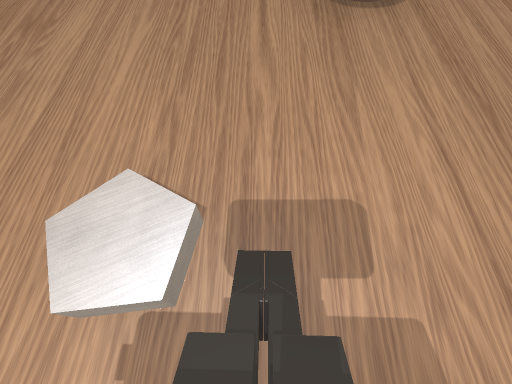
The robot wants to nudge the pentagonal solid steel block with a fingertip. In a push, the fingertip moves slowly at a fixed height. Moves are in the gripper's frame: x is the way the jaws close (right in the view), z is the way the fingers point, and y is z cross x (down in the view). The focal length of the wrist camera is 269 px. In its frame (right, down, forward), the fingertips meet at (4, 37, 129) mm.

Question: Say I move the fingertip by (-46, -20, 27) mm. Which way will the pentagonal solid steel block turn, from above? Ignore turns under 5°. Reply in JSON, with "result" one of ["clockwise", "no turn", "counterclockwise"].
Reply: {"result": "counterclockwise"}
